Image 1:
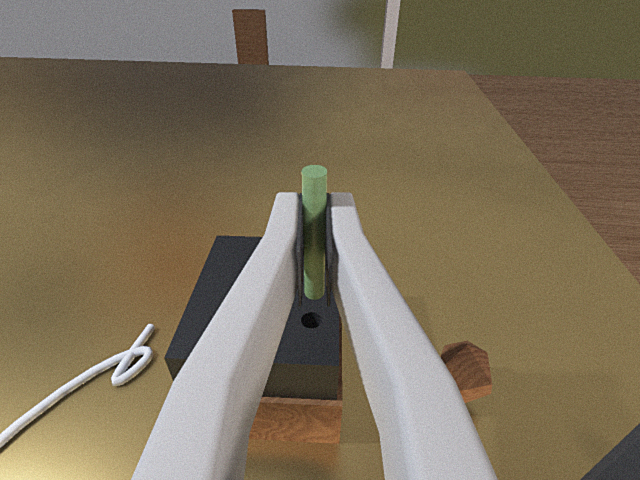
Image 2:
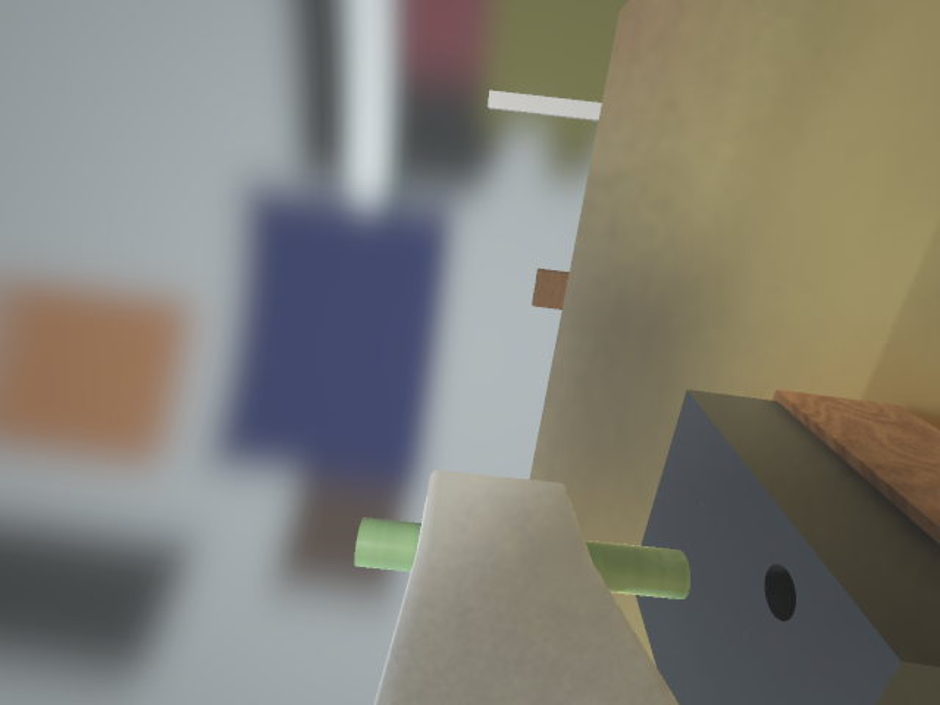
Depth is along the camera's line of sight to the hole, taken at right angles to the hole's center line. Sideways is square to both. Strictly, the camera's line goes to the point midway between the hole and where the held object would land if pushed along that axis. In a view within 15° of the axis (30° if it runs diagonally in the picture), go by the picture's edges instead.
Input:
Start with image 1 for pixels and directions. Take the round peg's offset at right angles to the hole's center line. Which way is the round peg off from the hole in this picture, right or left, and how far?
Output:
Right, 1.3 mm
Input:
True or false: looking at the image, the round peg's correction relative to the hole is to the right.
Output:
False
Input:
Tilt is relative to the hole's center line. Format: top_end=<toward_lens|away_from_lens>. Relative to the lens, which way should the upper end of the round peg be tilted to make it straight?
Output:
top_end=away_from_lens
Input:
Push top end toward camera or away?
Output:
away
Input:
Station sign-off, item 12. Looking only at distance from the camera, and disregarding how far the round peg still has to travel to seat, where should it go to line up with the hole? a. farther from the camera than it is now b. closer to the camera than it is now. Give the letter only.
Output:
a
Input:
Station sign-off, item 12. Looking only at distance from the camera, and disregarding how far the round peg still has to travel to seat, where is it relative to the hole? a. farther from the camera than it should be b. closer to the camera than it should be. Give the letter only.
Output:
b
